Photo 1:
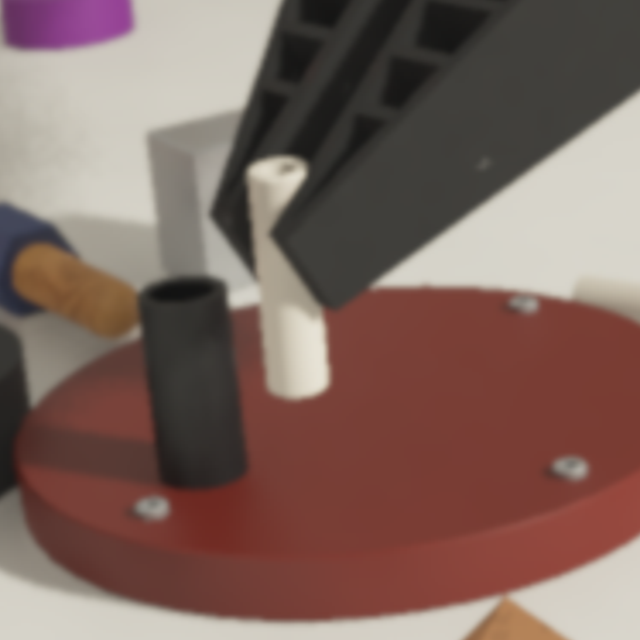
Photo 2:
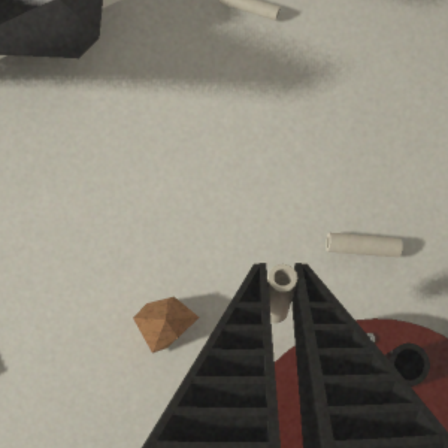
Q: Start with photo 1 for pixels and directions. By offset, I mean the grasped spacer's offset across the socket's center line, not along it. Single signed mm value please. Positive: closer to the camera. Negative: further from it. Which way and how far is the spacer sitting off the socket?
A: 41.3

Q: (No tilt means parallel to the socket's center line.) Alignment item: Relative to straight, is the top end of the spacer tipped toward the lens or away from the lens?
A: The top end is tipped 4° toward the lens.

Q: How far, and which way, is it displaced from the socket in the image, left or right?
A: 13.7 mm right
